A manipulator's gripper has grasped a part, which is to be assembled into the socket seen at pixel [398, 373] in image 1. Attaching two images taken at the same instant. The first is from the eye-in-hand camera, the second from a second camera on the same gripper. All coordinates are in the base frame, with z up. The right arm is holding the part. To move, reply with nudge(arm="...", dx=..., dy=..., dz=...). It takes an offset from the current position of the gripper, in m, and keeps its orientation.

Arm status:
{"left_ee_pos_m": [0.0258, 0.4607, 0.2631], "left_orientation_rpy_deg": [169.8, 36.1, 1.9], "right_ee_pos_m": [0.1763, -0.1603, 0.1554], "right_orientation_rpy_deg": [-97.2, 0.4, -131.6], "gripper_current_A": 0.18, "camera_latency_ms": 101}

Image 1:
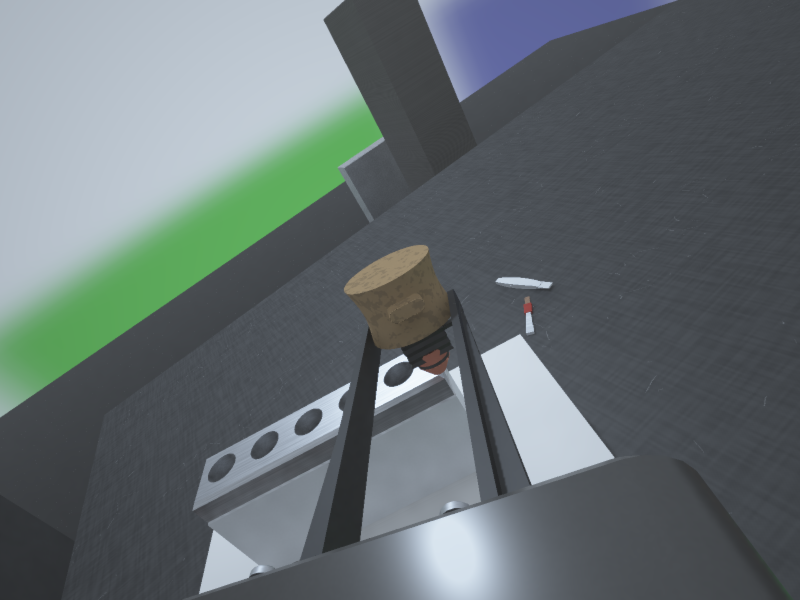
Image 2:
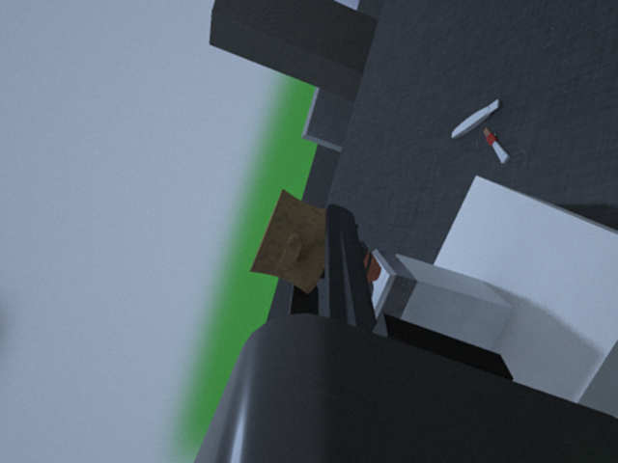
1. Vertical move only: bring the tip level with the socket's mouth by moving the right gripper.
nudge(arm="right", dx=0.0000, dy=0.0000, dz=-0.0101)

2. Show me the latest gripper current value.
0.18 A
